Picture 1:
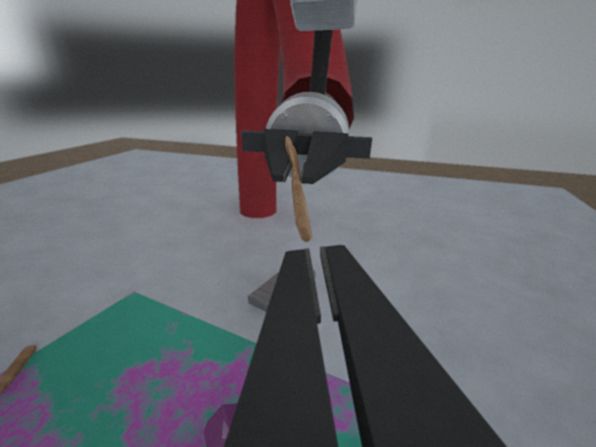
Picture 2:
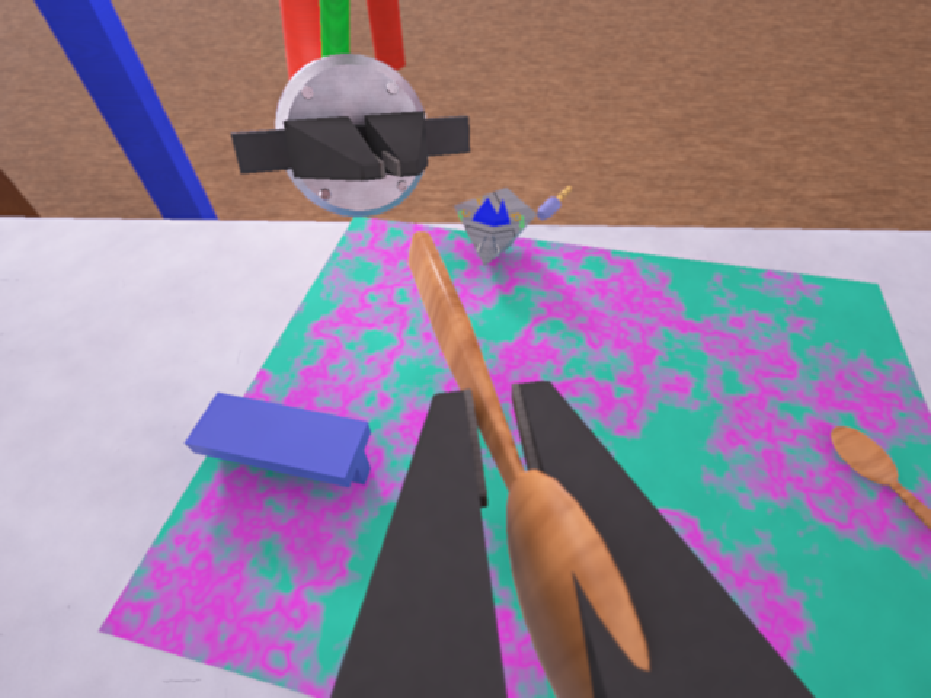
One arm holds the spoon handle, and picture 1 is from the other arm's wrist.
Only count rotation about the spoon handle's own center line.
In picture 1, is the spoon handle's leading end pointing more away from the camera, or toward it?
toward

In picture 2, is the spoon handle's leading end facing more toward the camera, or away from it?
away

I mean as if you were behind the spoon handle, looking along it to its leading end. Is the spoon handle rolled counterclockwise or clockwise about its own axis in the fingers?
clockwise

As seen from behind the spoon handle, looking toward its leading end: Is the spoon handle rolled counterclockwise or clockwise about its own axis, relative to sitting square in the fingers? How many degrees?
20 degrees clockwise
